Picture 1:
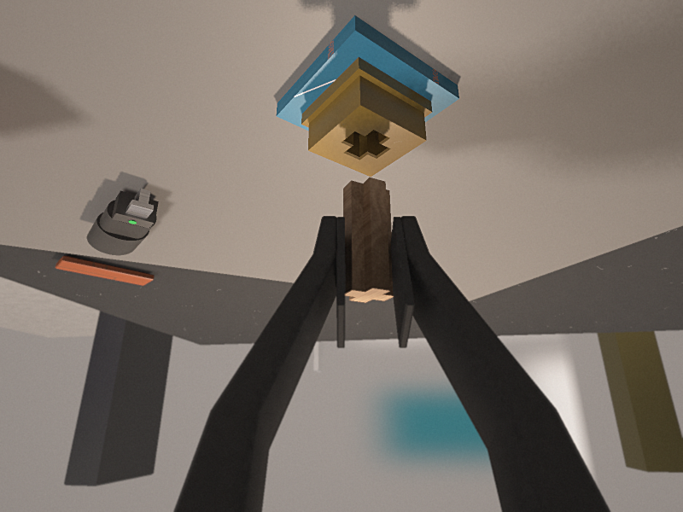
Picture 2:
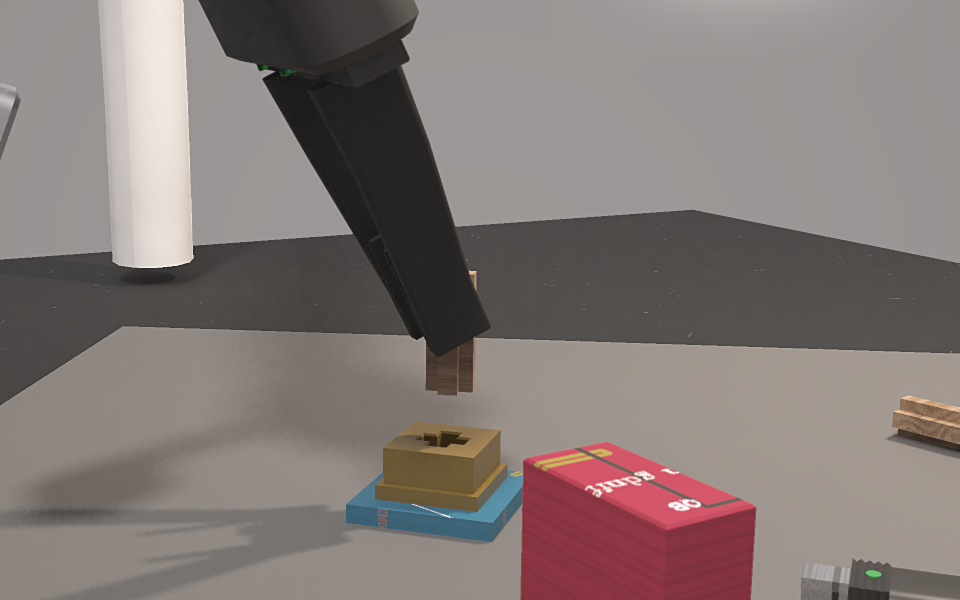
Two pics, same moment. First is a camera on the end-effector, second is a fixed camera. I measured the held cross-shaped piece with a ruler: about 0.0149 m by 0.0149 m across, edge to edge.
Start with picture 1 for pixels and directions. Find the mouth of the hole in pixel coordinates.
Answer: [366, 145]
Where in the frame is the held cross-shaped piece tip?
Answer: [366, 189]
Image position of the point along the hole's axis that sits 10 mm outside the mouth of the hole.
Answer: [366, 170]
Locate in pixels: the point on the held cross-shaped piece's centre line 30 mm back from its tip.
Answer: [368, 272]
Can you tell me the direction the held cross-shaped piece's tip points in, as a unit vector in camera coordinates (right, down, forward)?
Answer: [0.00, -0.93, 0.36]
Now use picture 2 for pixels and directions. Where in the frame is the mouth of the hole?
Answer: [443, 438]
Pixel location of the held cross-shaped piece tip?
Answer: [450, 388]
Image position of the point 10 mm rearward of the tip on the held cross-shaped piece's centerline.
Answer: [450, 358]
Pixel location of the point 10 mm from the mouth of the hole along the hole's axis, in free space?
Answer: [443, 408]
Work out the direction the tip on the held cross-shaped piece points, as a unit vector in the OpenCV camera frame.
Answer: [-0.01, 0.98, 0.21]
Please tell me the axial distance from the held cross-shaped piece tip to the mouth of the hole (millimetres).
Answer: 16 mm
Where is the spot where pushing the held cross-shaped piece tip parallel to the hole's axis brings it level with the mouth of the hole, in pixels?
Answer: [449, 438]
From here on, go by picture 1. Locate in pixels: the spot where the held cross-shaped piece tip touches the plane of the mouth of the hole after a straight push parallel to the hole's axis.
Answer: [365, 149]
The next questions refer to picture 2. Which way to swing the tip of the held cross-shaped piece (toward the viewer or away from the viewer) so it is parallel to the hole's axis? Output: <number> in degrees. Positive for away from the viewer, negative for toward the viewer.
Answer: 0
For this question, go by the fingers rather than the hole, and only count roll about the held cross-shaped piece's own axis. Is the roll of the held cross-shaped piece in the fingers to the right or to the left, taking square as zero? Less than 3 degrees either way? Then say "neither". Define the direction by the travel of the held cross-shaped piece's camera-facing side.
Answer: Left
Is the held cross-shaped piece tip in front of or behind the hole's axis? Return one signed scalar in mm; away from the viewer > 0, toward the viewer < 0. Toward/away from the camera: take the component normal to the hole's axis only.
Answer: 1
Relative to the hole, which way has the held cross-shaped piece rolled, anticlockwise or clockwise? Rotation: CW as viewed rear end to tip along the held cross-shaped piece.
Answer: Anticlockwise
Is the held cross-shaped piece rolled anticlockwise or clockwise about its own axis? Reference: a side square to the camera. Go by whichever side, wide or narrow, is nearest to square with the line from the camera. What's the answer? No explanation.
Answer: Clockwise
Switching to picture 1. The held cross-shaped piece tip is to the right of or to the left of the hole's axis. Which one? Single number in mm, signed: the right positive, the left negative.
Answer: 0
